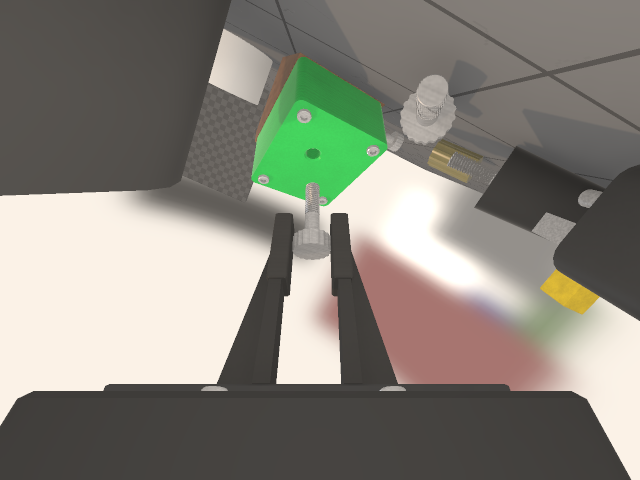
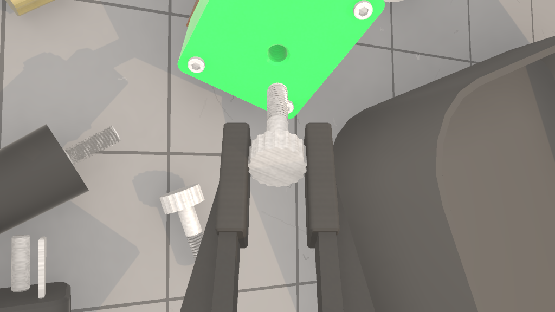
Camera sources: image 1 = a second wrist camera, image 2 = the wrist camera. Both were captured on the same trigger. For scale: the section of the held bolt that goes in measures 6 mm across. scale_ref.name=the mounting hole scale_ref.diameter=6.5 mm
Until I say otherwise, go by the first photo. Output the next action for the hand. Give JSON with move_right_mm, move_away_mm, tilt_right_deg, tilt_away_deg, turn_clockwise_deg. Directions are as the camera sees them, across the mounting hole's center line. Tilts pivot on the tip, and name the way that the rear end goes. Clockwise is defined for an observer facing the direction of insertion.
{"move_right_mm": 0.0, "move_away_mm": 0.1, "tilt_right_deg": 0, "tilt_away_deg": 0, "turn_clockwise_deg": 0}
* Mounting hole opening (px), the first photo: [313, 155]
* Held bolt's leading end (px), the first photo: [312, 186]
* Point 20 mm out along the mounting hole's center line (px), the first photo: [312, 190]
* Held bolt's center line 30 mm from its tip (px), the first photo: [311, 250]
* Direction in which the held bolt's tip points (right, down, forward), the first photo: [0.00, -0.88, 0.48]
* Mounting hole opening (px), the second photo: [277, 55]
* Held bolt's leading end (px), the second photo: [277, 90]
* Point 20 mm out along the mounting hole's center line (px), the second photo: [277, 93]
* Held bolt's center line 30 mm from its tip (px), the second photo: [277, 166]
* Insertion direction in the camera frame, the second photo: [0.00, -0.72, 0.69]
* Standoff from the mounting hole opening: 18 mm
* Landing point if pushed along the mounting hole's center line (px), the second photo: [277, 55]
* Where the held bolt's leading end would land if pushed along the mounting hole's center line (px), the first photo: [313, 154]

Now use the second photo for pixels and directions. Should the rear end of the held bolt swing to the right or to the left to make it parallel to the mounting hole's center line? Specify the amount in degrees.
0.0°

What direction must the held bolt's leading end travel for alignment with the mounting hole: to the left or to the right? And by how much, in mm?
0 mm
